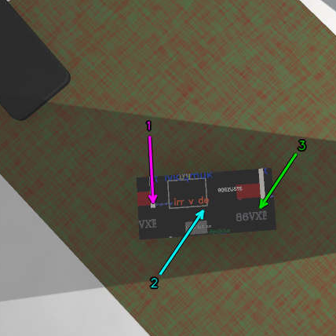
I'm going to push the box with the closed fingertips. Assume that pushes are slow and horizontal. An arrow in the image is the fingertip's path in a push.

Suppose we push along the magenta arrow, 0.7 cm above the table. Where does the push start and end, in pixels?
From [149, 137] to [153, 202]

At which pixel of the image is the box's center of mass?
[207, 203]

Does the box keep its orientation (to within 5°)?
No
